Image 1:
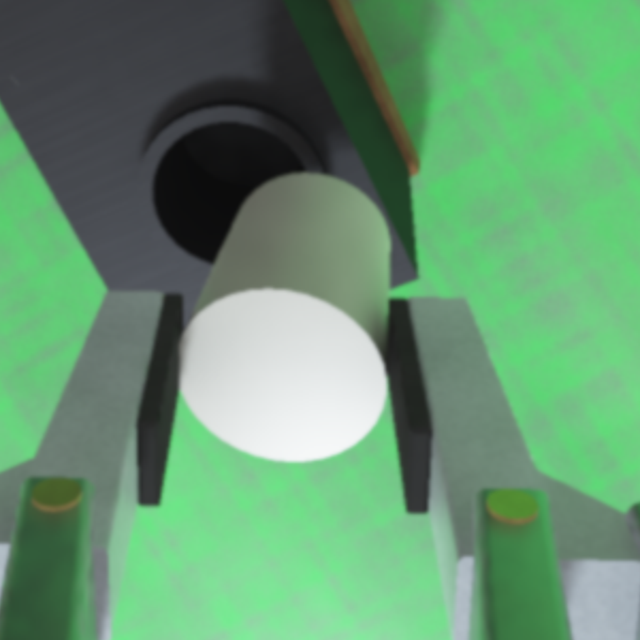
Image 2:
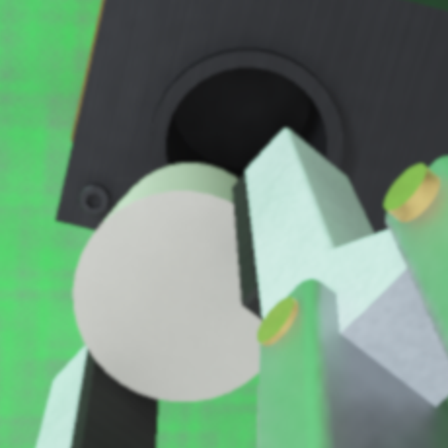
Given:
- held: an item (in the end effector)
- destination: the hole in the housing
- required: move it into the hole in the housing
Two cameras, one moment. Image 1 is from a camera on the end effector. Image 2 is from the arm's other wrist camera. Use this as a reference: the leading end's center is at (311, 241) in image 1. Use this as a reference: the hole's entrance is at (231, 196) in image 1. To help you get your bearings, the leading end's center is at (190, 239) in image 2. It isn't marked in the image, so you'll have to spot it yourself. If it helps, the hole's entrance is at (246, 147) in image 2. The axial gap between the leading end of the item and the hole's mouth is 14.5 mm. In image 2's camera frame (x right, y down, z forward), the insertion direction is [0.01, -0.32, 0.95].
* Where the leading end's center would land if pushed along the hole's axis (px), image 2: (191, 208)
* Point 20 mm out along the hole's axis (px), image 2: (250, 185)
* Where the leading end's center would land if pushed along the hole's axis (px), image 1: (315, 199)
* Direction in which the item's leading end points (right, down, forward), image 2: [0.03, -0.20, 0.98]
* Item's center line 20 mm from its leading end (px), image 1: (292, 322)
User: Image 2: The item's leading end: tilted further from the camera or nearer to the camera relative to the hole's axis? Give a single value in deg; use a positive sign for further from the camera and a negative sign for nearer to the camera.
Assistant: 7
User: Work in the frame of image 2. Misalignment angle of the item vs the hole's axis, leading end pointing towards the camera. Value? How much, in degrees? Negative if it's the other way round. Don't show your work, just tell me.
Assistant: -7
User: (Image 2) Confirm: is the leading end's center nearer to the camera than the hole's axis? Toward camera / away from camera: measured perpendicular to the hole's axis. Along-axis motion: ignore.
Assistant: No
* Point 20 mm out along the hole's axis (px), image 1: (217, 255)
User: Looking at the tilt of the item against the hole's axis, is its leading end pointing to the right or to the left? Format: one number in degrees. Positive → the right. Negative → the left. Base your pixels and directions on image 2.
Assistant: 1
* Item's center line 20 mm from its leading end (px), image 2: (185, 273)
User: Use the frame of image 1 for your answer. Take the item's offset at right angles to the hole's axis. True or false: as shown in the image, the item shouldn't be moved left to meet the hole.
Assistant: False
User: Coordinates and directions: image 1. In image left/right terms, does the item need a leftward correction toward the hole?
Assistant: Yes
